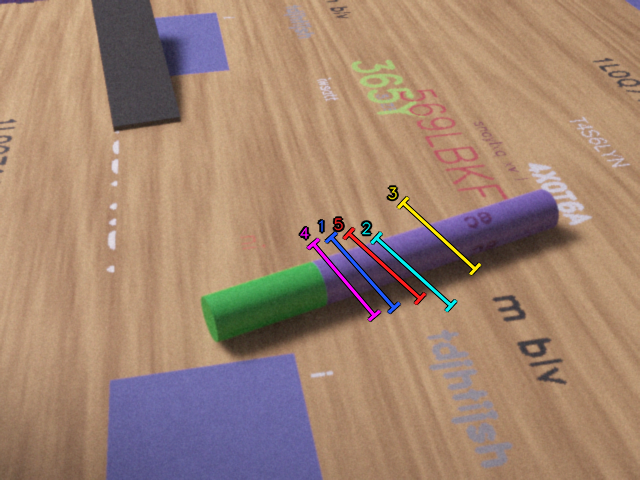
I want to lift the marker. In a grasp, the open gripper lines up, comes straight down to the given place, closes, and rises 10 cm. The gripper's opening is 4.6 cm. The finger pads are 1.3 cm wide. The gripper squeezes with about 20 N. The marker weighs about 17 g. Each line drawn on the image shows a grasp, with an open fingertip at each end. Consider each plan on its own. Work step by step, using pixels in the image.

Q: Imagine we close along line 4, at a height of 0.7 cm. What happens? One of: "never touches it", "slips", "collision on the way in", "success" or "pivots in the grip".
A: Open fingertips: (313, 243) and (374, 315)
Way in: clear.
The fingers overlap it by 0.9 cm from their tips.
Width at the pads: 1.5 cm
Once gripped, the pads press on it head-on.
Weight: about 17 g
Center of mass: (390, 259), 2.0 cm horizontally from the middle of where it's gripped
The pads can hold that.
Answer: success

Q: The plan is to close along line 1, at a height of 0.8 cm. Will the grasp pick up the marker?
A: Open fingertips: (331, 237) and (394, 307)
Way in: clear.
The fingers overlap it by 0.8 cm from their tips.
Width at the pads: 1.5 cm
Once gripped, the pads press on it about 5° from head-on.
Weight: about 17 g
Center of mass: (390, 259), 1.3 cm horizontally from the middle of where it's gripped
The pads can hold that.
Answer: Yes.
